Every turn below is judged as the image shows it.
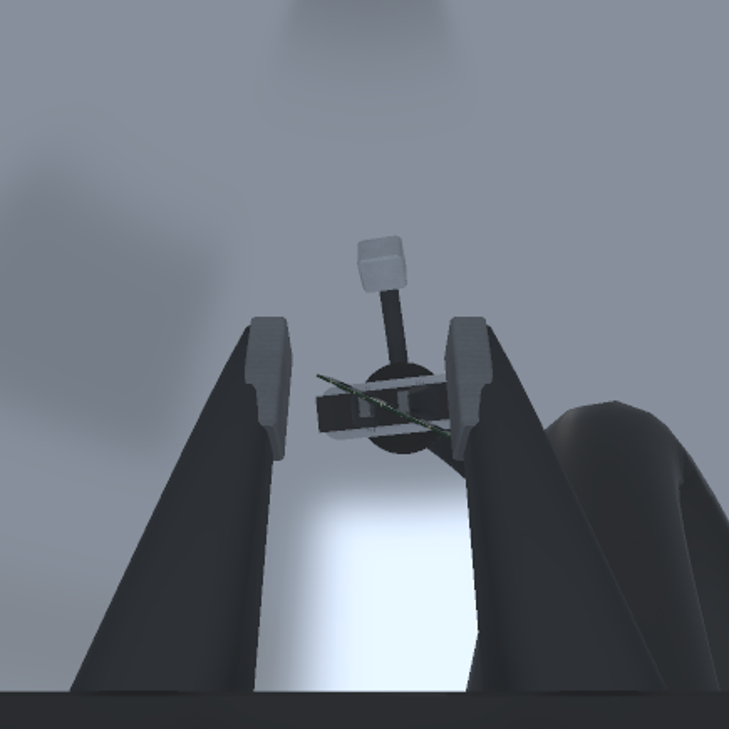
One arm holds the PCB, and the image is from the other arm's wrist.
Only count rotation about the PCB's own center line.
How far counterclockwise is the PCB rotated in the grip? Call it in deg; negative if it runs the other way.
-30.9

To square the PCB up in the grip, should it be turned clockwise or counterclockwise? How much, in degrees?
30.9 degrees counterclockwise
